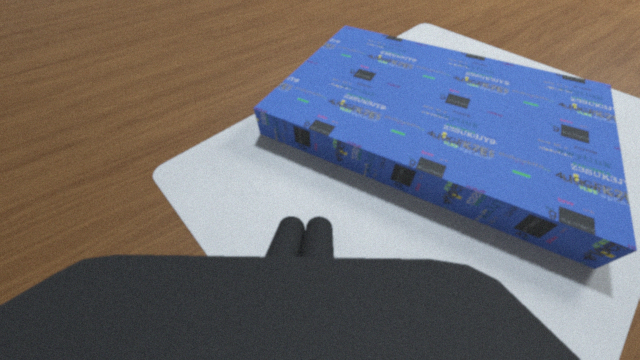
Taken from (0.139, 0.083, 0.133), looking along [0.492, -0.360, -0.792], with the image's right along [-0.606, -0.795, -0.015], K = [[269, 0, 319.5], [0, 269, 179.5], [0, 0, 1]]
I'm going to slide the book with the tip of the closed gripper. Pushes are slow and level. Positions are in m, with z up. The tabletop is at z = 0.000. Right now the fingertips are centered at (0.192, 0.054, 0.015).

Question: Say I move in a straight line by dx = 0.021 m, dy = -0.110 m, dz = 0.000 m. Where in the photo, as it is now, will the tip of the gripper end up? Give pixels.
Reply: (420, 117)

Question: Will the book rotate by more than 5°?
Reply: No.

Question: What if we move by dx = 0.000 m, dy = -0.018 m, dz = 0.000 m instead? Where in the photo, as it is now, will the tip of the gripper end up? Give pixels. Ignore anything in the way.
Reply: (334, 211)
